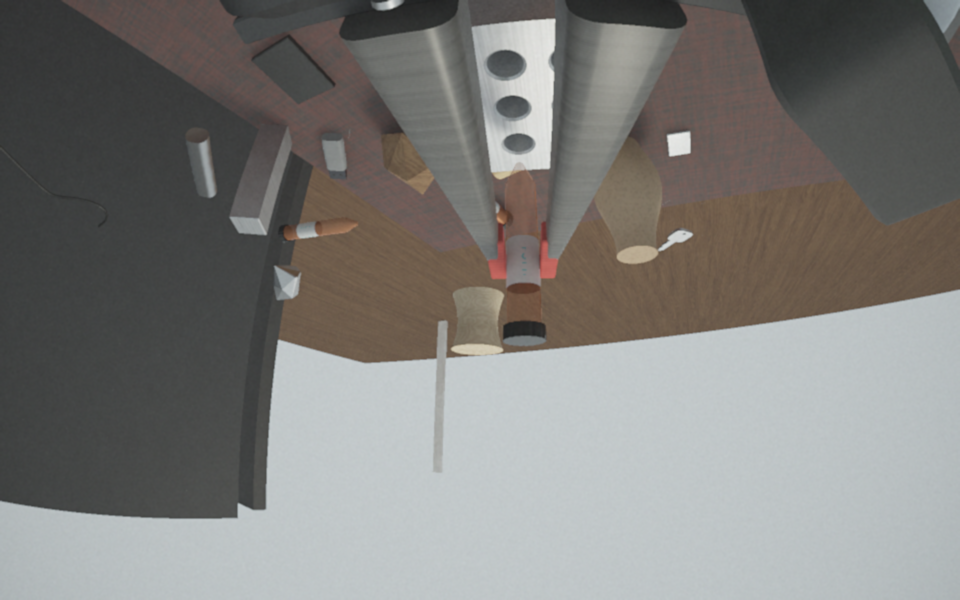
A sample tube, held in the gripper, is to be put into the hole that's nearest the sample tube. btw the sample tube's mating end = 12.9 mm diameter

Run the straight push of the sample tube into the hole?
Yes. It's lined up and straight, so slide it straight in.
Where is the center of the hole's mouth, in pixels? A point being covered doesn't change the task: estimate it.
(518,144)
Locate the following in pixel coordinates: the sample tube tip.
(519,164)
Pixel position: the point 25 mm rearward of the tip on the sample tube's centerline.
(521,211)
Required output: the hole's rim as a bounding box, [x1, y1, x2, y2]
[503, 134, 533, 153]
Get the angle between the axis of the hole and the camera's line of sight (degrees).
50
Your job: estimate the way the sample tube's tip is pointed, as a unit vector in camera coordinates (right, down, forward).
[0.01, -0.95, 0.32]
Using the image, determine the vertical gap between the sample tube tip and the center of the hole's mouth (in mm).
12
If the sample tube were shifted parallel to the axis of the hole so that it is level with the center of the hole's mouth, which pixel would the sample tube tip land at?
(518,144)
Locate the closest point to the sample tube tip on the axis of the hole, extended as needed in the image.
(519,164)
